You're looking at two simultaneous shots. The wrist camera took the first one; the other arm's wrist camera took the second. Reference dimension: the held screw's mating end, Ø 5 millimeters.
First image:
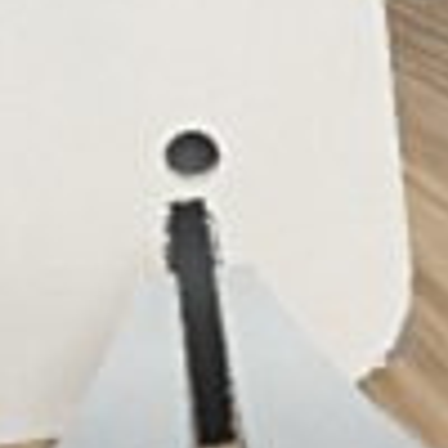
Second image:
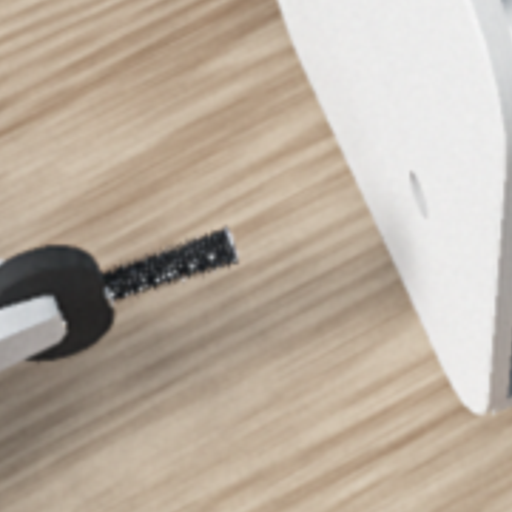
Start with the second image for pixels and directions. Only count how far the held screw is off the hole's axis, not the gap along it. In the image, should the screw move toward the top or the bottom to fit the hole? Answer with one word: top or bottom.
bottom

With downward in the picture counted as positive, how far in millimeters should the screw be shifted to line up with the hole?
+2 mm

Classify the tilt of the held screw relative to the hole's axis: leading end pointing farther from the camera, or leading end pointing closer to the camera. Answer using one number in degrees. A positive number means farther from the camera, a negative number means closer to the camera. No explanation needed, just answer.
0
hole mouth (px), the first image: (192, 157)
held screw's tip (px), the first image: (189, 226)
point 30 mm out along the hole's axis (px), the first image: (210, 259)
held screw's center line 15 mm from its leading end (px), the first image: (197, 288)
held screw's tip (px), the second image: (233, 244)
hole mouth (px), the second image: (418, 194)
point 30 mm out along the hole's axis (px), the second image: (178, 277)
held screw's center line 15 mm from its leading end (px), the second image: (109, 286)
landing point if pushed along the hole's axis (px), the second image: (414, 182)
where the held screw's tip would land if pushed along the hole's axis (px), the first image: (178, 152)
